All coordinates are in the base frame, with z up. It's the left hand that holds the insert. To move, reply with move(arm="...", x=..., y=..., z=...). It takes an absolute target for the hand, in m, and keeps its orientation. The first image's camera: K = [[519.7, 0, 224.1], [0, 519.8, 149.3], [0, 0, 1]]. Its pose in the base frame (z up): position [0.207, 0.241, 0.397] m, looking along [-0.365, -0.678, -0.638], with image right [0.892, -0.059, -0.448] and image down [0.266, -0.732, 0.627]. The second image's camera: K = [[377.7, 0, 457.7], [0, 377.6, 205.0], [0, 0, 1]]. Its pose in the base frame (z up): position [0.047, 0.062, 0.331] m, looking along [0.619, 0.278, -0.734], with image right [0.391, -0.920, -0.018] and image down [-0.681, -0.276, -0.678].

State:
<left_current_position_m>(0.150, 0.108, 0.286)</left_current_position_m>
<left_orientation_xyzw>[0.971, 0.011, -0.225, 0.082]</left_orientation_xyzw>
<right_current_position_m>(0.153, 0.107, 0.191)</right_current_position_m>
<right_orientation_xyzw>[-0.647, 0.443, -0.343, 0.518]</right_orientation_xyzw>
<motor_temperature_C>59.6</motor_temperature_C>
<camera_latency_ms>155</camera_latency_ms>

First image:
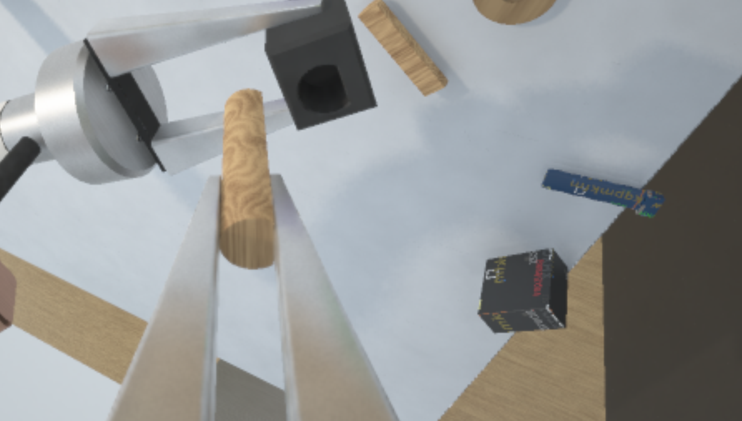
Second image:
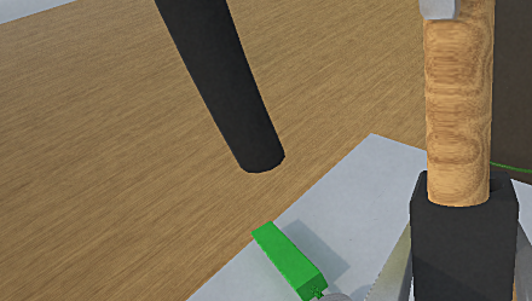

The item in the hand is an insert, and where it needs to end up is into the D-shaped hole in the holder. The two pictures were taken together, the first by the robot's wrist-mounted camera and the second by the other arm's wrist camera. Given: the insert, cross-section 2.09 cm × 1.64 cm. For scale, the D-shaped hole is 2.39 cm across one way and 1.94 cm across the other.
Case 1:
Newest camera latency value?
155 ms
